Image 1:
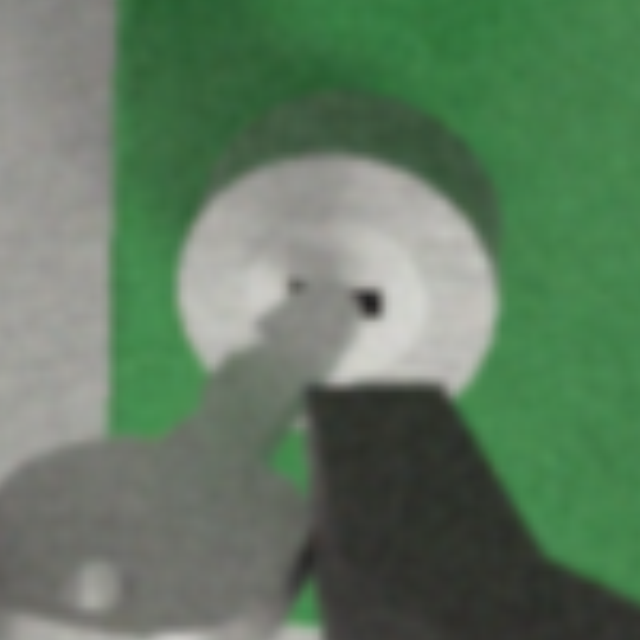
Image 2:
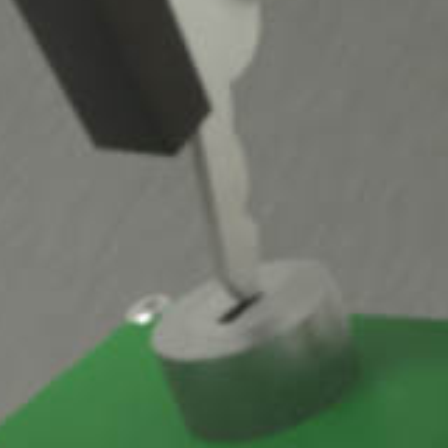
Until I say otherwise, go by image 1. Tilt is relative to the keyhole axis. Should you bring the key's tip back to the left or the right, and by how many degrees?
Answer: The left, 12.7°

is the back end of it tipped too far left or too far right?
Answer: left

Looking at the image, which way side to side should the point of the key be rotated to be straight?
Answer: Left

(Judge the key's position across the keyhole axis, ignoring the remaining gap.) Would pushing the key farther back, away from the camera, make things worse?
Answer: No

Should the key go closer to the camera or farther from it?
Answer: Farther

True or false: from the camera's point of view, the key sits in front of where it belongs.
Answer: True
